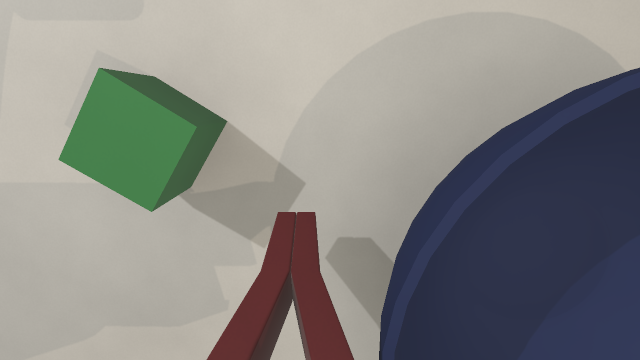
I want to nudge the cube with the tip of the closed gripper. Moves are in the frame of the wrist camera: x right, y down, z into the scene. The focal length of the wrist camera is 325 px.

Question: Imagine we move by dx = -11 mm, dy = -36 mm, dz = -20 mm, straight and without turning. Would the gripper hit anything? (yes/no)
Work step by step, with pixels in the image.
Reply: Path of the gripper's tip: (297, 228) to (257, 125)
Height above the table: 21 mm to 31 mm
Nothing is in the way.
Answer: no

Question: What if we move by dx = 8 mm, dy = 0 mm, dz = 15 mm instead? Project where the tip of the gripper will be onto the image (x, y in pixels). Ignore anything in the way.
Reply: (318, 223)

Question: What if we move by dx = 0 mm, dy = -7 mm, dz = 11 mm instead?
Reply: (299, 207)
